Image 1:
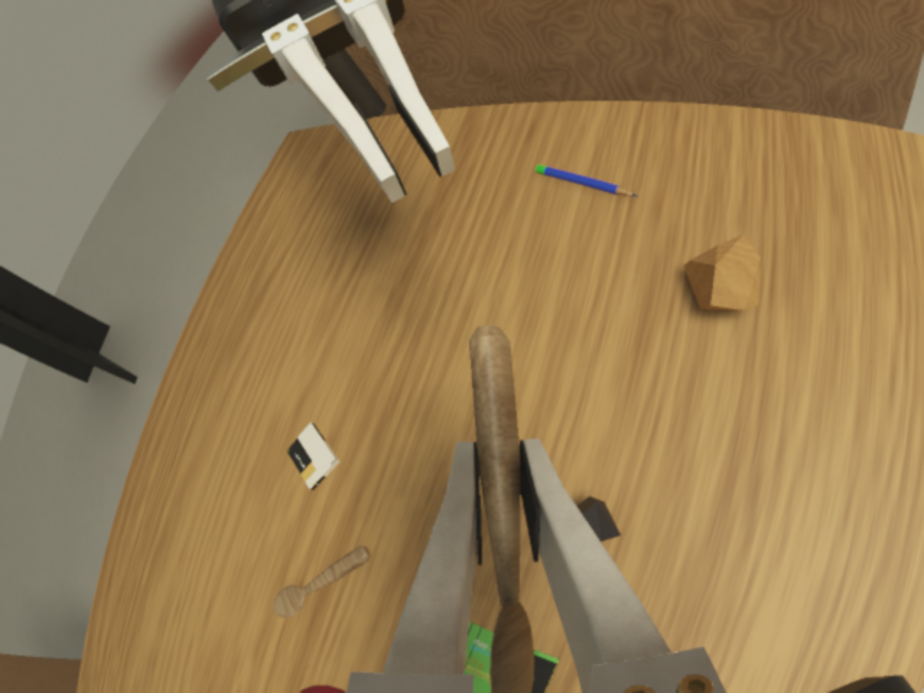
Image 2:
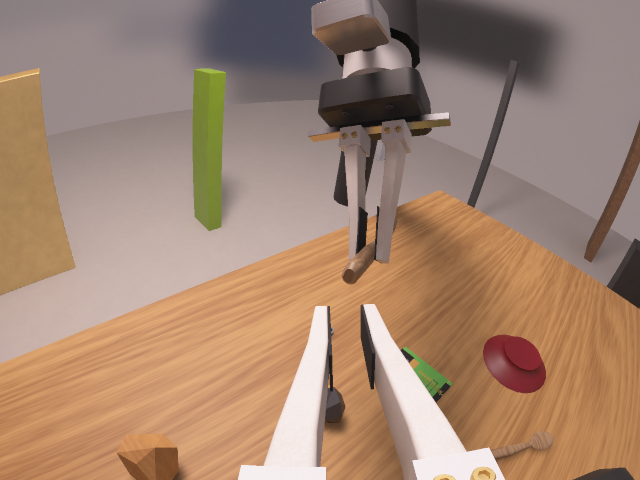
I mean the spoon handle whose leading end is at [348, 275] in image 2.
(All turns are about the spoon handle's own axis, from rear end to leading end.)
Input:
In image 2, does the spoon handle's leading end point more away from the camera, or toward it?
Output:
toward
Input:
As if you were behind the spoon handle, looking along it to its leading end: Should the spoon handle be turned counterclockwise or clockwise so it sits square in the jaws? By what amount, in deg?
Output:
28.5 degrees clockwise
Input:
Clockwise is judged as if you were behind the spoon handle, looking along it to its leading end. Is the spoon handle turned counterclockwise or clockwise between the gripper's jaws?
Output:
counterclockwise
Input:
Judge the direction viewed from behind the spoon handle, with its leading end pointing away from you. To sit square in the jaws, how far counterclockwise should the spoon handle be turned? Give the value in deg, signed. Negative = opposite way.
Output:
-28.5
